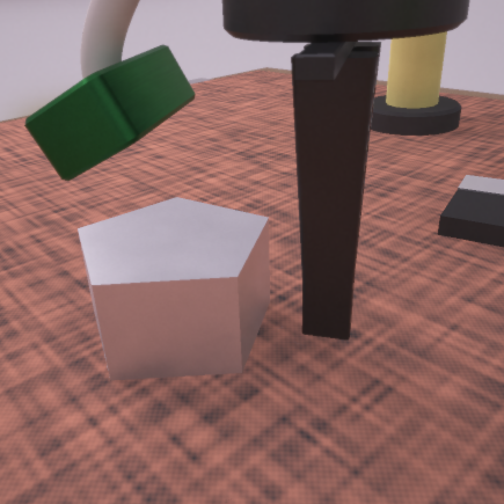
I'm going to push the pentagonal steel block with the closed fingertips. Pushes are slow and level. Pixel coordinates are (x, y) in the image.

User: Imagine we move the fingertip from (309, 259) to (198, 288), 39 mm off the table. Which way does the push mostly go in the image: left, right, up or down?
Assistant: left

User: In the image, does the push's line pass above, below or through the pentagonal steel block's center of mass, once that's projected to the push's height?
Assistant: Below it

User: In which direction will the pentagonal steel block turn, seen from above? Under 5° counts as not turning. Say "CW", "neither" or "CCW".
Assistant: CW
